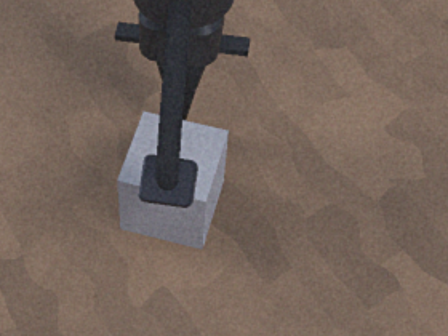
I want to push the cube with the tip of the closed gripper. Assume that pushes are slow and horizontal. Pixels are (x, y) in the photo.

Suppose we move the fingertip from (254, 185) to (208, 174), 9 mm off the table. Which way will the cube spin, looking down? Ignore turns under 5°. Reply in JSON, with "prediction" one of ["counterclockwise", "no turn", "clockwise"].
{"prediction": "counterclockwise"}
